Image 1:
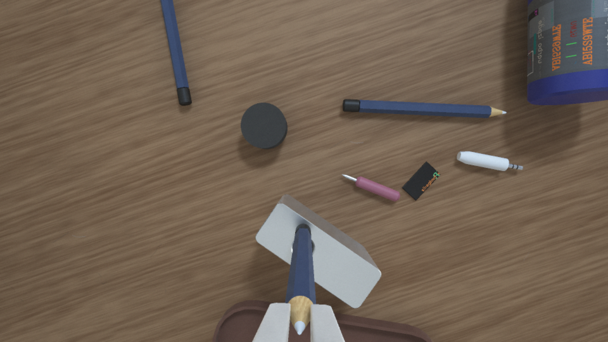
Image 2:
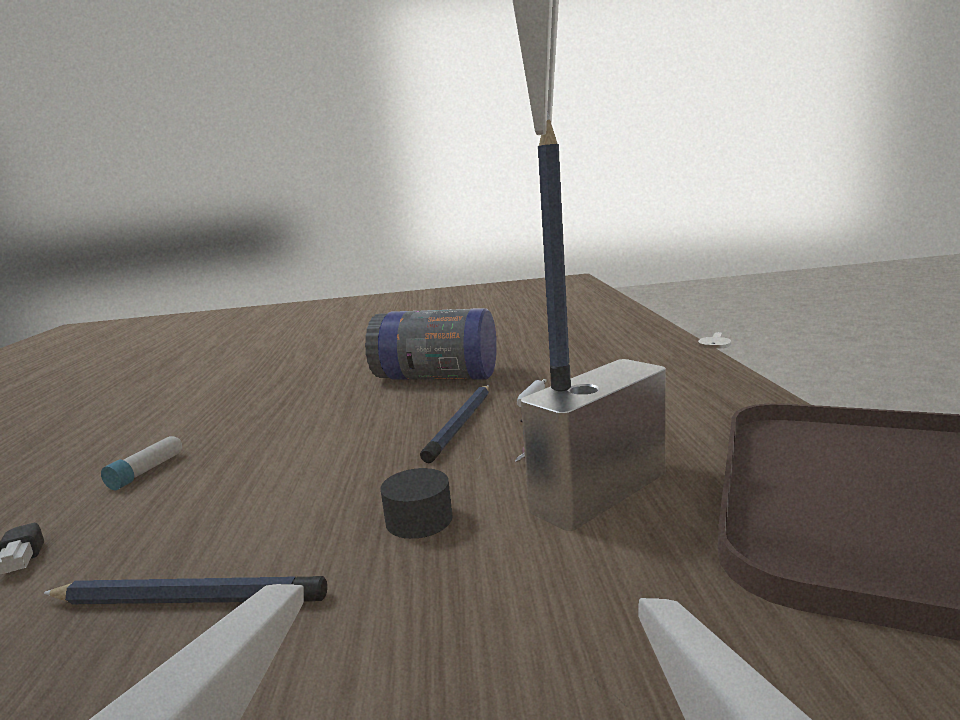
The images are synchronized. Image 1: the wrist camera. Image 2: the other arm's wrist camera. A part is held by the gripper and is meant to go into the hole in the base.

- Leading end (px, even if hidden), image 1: (303, 231)
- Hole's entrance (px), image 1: (303, 247)
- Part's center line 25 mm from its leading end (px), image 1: (302, 239)
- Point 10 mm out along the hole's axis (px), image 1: (302, 252)
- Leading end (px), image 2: (561, 388)
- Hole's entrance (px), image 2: (583, 389)
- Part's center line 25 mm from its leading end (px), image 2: (558, 340)
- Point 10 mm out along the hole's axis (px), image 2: (582, 370)
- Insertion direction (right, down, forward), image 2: [0.09, 0.96, 0.27]
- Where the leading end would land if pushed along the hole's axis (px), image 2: (561, 388)
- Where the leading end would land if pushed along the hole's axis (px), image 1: (303, 230)

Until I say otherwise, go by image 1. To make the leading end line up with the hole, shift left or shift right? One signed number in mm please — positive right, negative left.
0.0

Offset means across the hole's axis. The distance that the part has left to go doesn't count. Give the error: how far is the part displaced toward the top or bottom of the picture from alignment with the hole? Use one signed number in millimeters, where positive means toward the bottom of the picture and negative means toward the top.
-11.2 mm

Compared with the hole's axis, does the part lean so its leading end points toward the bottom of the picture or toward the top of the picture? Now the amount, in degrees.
0 degrees

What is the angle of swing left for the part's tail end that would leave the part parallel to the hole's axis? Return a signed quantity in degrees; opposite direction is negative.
0

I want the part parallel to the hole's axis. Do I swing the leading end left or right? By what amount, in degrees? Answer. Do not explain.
0 degrees
